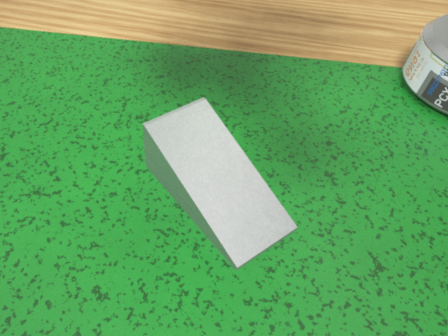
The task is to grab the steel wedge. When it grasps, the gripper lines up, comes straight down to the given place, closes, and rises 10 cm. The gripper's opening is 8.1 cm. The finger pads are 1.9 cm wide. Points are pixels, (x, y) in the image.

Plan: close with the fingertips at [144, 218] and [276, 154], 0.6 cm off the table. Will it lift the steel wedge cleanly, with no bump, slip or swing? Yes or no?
Yes
